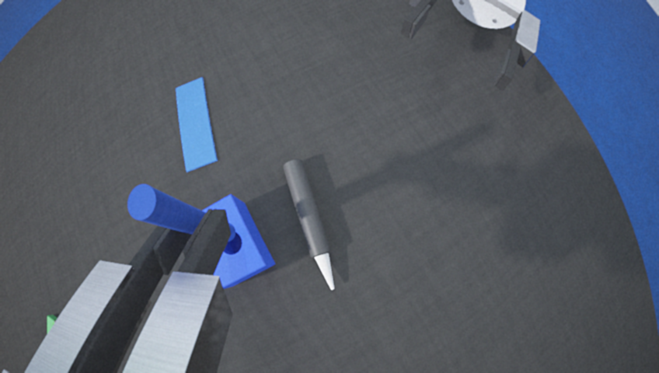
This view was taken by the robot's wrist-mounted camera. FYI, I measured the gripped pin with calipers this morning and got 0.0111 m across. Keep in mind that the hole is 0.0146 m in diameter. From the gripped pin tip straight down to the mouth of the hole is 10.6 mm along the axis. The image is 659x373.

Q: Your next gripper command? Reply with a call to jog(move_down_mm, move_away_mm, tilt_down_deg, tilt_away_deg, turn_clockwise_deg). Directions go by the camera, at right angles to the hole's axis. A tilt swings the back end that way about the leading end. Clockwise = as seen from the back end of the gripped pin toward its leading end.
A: jog(5.6, -0.1, 1, 1, 0)
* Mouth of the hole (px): (230, 242)
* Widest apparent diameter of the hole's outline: 24 px
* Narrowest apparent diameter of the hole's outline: 22 px
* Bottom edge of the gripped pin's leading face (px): (224, 241)
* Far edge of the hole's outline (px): (219, 240)
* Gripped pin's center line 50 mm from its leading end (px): (187, 219)
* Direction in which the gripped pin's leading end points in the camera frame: [-0.02, 0.25, 0.97]
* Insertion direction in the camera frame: [0.00, 0.24, 0.97]
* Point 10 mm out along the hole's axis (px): (225, 241)
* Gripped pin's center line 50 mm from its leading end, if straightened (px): (185, 221)
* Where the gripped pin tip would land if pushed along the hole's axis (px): (232, 233)
